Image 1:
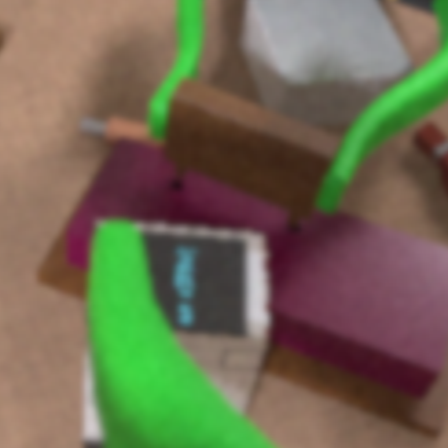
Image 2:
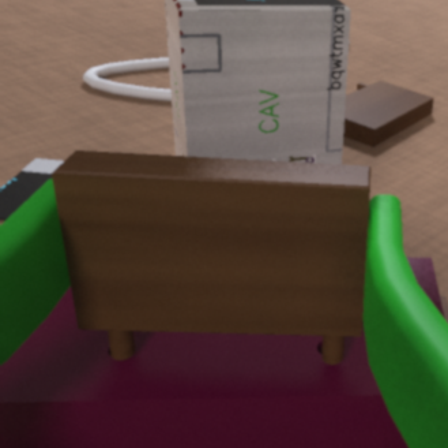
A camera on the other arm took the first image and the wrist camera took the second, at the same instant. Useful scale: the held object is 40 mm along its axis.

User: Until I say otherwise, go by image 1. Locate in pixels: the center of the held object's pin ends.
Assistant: x=235, y=197
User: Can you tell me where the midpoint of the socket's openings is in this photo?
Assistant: x=234, y=206
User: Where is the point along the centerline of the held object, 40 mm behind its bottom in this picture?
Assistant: x=255, y=116
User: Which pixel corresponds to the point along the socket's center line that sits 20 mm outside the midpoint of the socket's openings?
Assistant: x=243, y=165
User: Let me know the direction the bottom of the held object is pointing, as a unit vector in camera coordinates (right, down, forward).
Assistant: [-0.04, 0.60, 0.80]
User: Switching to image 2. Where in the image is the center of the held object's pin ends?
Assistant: x=230, y=357
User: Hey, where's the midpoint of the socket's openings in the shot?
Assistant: x=228, y=348
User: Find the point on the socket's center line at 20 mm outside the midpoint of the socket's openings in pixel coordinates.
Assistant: x=225, y=265
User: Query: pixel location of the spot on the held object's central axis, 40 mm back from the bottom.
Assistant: x=220, y=169
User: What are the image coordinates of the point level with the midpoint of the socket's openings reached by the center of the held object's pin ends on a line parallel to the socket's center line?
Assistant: x=230, y=359
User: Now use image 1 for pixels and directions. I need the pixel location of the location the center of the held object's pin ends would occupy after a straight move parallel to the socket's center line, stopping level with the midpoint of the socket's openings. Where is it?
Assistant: x=235, y=198
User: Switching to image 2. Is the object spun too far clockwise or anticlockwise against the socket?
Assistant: clockwise
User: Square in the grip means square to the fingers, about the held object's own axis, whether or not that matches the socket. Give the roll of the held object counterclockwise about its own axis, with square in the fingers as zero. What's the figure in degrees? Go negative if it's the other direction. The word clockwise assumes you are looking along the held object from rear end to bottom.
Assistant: 0
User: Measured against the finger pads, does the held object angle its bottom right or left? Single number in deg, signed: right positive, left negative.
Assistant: 0
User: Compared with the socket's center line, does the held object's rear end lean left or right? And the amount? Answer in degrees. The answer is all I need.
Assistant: left, 1°
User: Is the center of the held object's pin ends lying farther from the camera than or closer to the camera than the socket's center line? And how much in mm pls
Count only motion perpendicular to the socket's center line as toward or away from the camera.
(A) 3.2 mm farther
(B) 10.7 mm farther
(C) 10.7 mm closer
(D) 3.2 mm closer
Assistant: D
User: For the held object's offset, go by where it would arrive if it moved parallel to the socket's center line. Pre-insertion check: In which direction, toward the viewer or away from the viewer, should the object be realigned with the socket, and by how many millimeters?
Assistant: Away from the viewer, 3.2 mm
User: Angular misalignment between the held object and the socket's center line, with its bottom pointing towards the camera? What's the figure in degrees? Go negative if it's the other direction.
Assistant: 3
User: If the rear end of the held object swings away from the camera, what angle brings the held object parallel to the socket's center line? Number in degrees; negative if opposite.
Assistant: -3
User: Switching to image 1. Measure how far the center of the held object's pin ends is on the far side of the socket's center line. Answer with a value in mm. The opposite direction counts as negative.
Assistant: 3.1
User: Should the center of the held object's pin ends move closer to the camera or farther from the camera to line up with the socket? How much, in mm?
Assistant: closer, 3.1 mm
